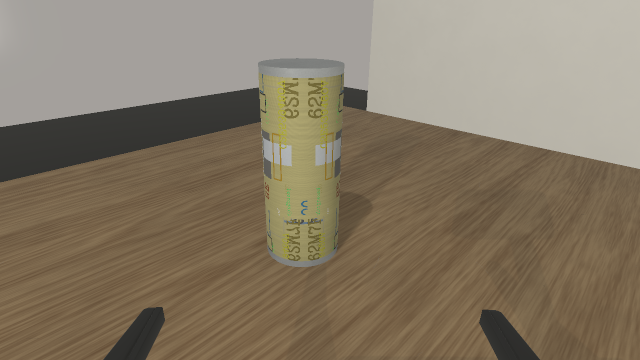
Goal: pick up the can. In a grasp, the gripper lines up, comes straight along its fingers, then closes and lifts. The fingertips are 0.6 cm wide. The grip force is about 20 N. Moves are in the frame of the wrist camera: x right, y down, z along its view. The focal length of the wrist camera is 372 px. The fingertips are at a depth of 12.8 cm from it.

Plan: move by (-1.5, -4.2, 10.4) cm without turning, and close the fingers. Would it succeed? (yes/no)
no
